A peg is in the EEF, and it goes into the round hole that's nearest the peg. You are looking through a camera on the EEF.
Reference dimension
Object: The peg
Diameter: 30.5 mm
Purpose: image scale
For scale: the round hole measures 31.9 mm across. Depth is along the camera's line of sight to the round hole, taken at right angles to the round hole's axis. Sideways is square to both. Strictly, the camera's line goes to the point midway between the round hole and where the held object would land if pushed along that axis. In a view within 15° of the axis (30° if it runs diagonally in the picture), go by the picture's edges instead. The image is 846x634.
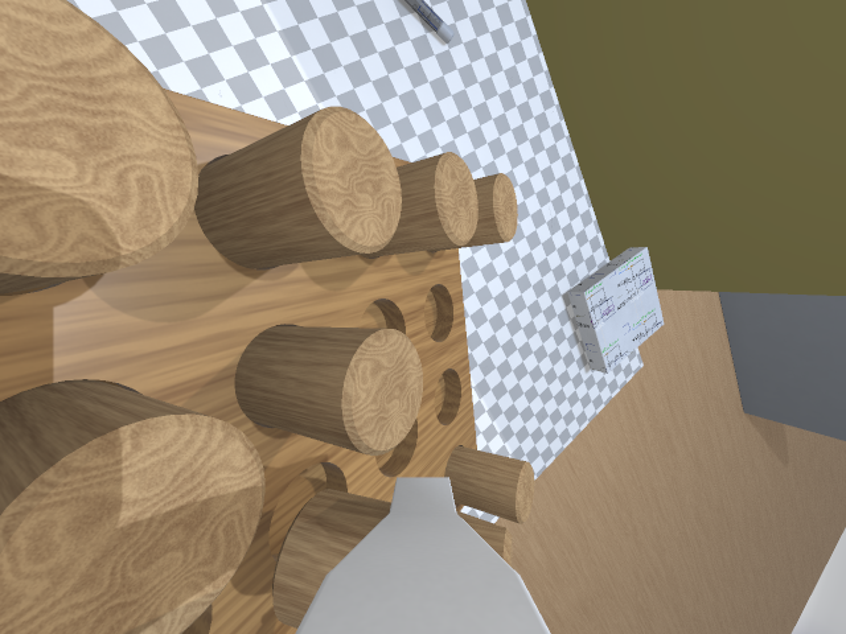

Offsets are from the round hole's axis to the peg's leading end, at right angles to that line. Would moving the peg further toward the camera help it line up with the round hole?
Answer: No
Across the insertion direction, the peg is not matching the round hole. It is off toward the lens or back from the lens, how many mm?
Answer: Toward the lens, 12 mm.
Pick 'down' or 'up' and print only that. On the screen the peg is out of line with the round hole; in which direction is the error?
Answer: down
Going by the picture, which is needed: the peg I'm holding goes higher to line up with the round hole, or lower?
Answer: higher
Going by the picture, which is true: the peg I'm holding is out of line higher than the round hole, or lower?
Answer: lower
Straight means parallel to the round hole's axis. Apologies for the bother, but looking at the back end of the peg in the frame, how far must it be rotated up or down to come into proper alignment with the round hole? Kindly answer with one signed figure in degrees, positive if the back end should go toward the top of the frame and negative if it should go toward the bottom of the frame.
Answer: -9°
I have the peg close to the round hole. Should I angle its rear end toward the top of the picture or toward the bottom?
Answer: Bottom
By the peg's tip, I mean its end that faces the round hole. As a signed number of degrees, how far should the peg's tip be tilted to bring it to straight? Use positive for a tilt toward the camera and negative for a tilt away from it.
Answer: -13°
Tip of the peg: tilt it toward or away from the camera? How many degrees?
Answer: Away, 13°
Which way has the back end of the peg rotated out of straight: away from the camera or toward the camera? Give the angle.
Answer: Away from the camera, 13°
